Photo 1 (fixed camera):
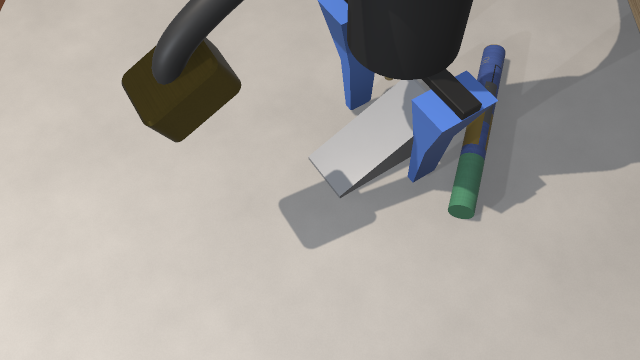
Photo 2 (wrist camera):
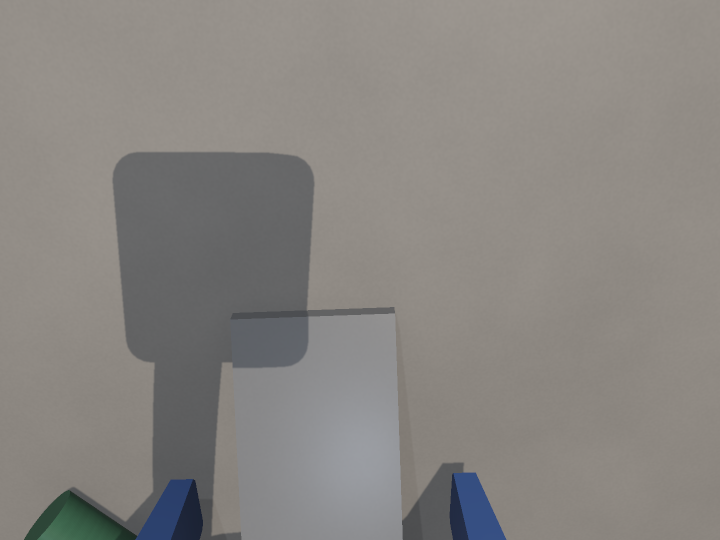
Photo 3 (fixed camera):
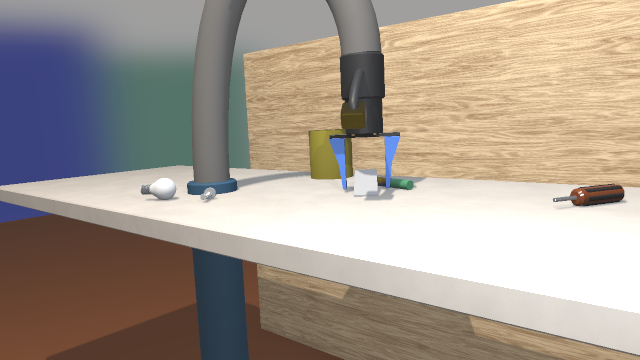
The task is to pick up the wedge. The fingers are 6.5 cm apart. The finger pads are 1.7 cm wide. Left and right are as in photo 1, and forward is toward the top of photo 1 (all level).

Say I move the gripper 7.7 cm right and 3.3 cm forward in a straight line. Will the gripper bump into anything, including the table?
Yes.
